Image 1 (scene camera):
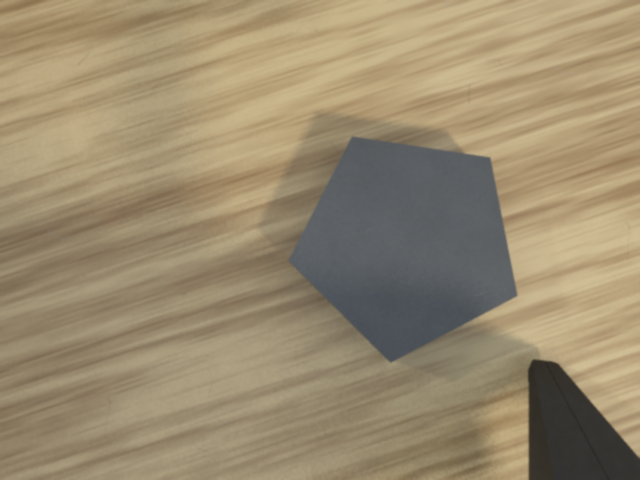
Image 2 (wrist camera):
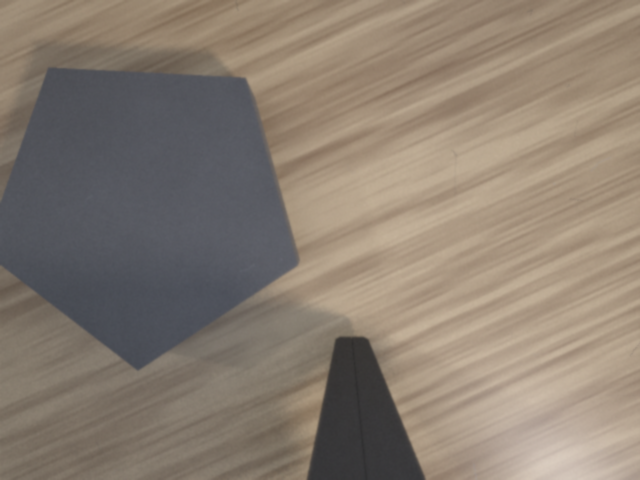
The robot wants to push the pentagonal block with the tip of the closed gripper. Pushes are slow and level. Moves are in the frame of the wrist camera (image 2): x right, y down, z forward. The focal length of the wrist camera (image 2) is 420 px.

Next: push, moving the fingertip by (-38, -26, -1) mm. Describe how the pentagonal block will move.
It slides along with almost no turn.

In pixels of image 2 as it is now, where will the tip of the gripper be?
(202, 239)
